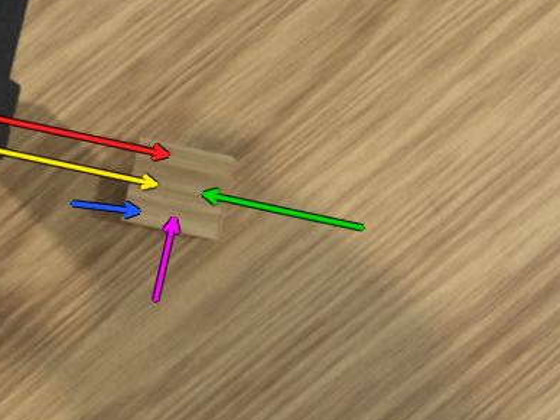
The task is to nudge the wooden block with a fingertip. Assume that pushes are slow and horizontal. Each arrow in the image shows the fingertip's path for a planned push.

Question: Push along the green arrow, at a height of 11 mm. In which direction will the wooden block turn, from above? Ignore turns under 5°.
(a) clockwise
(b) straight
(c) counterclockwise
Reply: b
